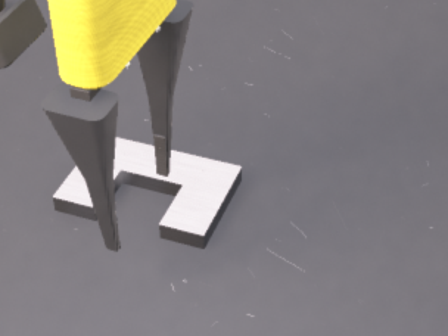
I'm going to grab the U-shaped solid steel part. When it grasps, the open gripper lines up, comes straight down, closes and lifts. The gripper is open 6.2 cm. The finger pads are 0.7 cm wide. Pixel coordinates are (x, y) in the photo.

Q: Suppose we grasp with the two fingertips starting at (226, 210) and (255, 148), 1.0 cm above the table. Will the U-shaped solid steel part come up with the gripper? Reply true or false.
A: false
